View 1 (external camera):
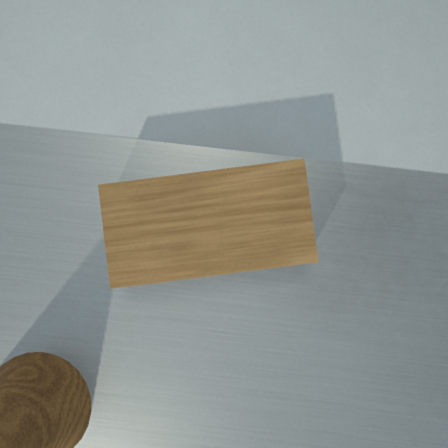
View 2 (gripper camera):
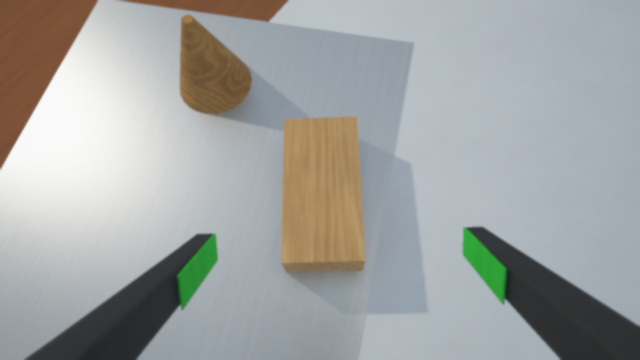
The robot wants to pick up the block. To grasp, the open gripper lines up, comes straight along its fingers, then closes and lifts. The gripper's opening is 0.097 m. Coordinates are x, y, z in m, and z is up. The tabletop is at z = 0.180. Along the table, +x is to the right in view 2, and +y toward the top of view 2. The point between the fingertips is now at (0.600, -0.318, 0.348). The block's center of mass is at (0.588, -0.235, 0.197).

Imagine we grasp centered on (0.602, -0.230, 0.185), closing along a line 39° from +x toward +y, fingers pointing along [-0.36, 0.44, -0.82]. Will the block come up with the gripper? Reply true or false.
false
